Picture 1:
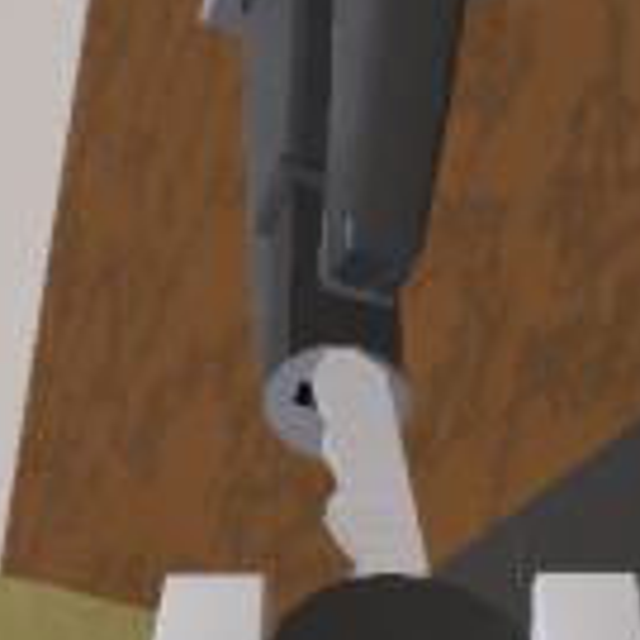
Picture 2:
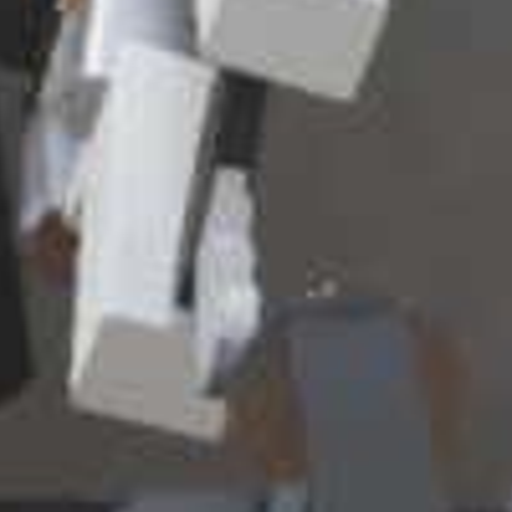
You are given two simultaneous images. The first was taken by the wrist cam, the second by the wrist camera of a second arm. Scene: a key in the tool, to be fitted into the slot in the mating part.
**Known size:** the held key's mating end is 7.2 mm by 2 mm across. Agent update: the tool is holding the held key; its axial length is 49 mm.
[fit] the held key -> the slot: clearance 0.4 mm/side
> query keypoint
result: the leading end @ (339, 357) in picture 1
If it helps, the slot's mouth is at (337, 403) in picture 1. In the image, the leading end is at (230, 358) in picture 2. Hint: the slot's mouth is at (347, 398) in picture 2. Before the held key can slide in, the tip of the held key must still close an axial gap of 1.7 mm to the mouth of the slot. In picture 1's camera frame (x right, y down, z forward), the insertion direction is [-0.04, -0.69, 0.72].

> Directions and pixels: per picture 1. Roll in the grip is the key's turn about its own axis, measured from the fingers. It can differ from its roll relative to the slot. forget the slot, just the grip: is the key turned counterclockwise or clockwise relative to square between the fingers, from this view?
clockwise
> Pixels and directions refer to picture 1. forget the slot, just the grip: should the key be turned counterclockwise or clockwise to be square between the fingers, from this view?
counterclockwise
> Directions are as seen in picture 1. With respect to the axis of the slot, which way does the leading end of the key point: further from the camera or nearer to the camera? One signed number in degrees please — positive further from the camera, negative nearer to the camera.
-2.6
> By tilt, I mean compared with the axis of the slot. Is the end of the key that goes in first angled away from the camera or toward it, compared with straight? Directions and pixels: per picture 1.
toward
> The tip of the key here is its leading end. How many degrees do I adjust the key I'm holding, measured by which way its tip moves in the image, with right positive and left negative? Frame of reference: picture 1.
6.4°
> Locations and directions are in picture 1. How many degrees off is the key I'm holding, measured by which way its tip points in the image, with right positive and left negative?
-6.4°
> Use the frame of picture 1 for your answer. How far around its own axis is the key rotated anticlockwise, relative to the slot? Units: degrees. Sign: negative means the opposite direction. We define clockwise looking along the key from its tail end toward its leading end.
14.3
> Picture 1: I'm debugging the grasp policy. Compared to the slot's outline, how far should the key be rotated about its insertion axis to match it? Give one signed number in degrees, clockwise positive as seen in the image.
14.3°
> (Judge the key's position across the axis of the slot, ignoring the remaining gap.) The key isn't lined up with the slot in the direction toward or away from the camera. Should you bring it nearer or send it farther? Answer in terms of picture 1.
Farther
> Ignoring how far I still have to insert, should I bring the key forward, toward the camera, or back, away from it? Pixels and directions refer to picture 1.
I should bring it back.
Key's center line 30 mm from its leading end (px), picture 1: (386, 605)
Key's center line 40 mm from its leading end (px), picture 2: (220, 163)
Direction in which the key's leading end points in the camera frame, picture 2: [0.16, 0.16, -0.97]
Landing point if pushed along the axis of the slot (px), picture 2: (231, 373)
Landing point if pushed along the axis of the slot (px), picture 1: (339, 345)
